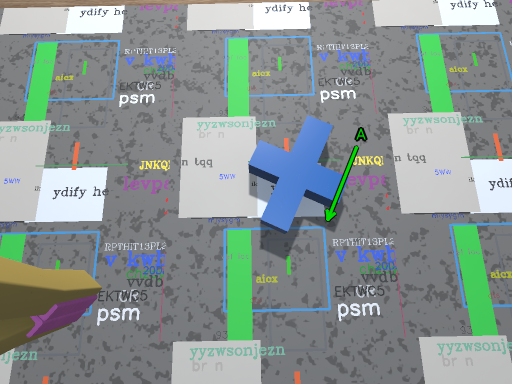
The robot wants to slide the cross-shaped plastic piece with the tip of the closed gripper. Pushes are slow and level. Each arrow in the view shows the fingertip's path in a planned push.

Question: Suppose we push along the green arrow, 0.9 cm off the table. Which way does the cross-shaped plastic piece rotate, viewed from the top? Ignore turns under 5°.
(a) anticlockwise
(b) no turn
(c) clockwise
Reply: c
